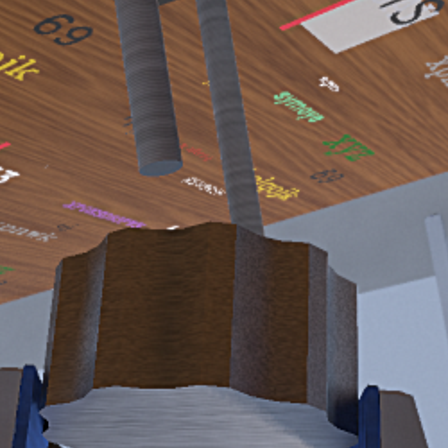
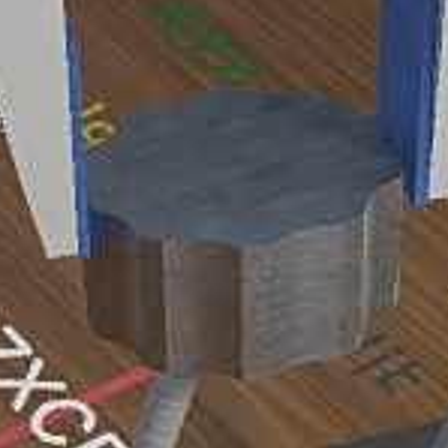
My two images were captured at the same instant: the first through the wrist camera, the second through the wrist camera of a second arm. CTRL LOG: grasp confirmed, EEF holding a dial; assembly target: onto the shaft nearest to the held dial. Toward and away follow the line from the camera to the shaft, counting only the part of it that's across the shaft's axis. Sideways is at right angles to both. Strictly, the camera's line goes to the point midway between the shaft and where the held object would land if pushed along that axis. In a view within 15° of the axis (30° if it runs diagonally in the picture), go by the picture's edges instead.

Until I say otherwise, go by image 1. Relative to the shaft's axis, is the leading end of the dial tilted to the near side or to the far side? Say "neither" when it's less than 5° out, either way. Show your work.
If it were straight, the dial would be seen about 79° from end-on
It's seen about 65° from end-on
Its tail end leans 79 - 65 = 14° to the near side, so its leading end points to the far side
Final answer: far side
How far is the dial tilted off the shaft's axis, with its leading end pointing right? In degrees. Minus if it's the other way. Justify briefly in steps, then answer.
Leading end at [201, 296]
10 mm back along its center line: [196, 377]
If it were straight, that would be at [214, 381]
The difference has a component of 17.0 px left
At about 8.92 px/mm, that's 17.0 / 8.92 = 1.9 mm
Its tail end leans asin(1.9 / 10) = 11° that way, so its leading end points right
Final answer: +11
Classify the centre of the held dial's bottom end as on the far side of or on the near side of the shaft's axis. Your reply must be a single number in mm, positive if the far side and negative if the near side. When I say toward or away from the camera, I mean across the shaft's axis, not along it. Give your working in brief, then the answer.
Image 1: leading end at [201, 296], shaft at [161, 168]
Image 2: leading end at [236, 292], shaft at [180, 364]
Let g be the gap along the axis, d the offset away from image 1's camera, and s the offset to the right in image 1
s ≈ 2.4 mm
In image 1 it looks 15.1 mm out along the axis: 0.94 g + 0.33 d = 15.1
In image 2 it looks 9.8 mm out along the axis: 0.7 g - 0.64 d + 0.32 s = 9.8
Solving: g = 15.2 mm, d = 2.5 mm
Final answer: +2.5
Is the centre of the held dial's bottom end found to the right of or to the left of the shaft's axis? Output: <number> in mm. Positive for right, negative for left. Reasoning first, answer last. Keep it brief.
Leading end at [201, 296], shaft at [161, 168]
Gap along the axis ≈ 15.2 mm
Pushed straight on, it lands at [182, 172]
Its miss has a component of 20.8 px right
Scale that way ≈ 8.62 px/mm
Offset = 20.8 / 8.62 = 2.4 mm
Final answer: +2.4
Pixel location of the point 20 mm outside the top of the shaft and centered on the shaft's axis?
[186, 336]
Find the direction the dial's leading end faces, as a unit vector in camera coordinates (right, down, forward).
[0.10, -0.93, 0.36]
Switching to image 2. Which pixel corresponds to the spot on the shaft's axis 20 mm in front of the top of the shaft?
[220, 247]
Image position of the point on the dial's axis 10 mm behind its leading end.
[235, 218]
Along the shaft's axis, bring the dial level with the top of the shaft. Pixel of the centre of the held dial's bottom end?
[204, 378]
